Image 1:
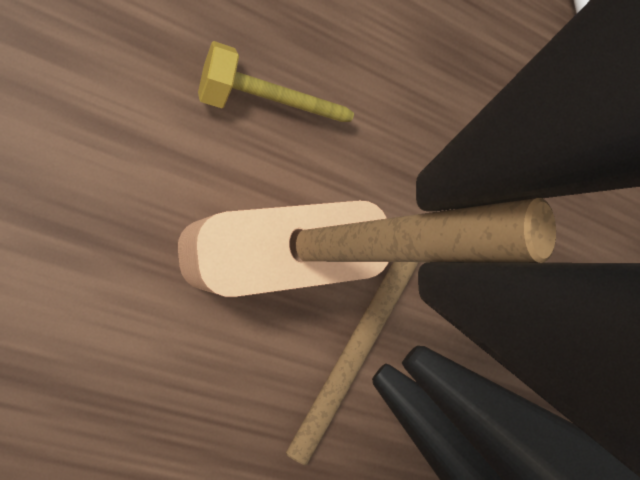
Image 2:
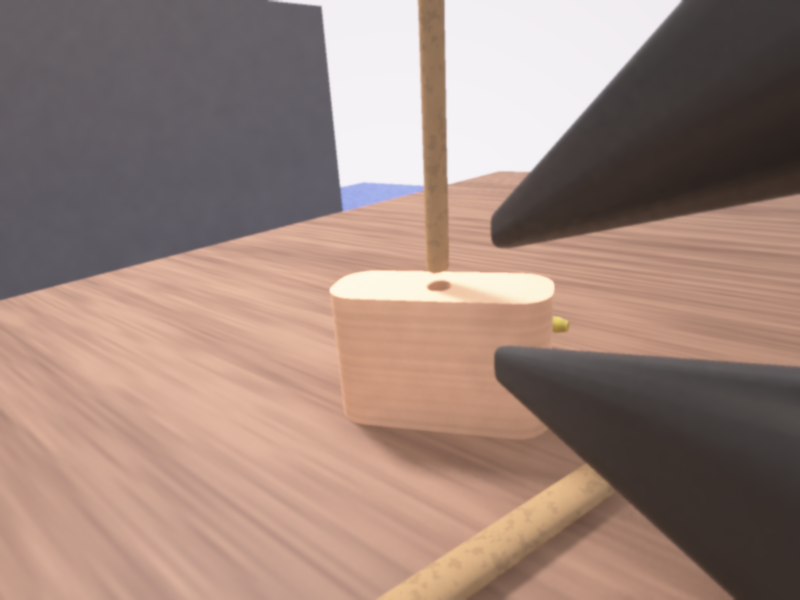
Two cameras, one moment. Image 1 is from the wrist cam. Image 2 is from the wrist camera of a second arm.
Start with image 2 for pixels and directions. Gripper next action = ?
Roll the gripped insert 5 degrees counterclockwise, as seen from its rear end. Then slide it straight in.
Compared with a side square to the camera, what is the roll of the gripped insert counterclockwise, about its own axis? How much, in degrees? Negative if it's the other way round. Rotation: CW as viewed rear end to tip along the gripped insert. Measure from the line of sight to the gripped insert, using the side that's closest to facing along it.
-17
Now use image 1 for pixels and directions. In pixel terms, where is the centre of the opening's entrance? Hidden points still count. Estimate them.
(300, 245)
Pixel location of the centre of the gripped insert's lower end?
(304, 245)
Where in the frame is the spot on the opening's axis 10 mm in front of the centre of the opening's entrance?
(313, 244)
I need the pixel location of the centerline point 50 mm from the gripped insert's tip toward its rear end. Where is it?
(402, 239)
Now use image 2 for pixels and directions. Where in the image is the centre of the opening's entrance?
(439, 285)
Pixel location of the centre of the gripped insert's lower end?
(437, 269)
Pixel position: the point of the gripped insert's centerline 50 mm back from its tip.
(432, 45)
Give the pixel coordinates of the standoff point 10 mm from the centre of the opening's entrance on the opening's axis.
(438, 246)
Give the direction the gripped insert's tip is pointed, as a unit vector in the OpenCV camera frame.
[0.05, 0.94, 0.35]
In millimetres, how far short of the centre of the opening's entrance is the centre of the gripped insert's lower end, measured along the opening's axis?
4.1 mm
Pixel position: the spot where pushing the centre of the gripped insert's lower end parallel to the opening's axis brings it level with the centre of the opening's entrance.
(438, 285)
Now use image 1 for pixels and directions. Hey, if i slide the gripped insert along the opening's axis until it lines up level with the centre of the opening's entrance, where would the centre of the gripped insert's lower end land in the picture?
(299, 245)
